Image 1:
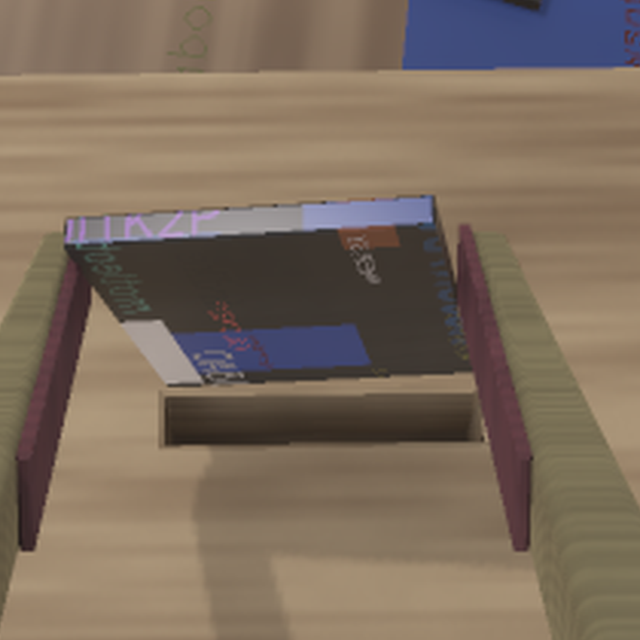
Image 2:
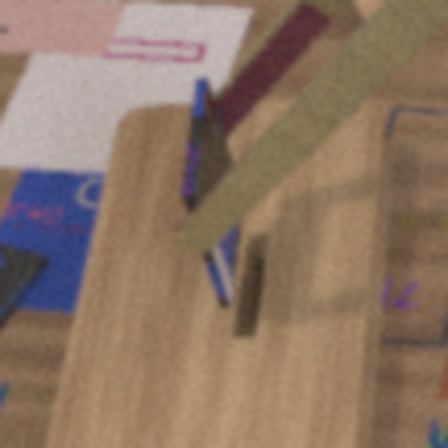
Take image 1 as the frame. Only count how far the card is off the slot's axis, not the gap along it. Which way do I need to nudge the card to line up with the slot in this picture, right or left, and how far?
Right, 0.6 mm
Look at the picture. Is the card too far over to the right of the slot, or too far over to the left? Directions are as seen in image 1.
left
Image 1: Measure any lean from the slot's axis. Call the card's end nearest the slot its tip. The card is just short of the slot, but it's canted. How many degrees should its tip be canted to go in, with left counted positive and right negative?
+10°
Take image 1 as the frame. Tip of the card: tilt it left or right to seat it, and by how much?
Left by 10°
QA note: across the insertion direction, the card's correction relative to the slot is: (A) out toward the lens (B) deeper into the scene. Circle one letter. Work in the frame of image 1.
A
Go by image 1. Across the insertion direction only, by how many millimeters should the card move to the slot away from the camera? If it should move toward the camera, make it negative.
-1.7 mm
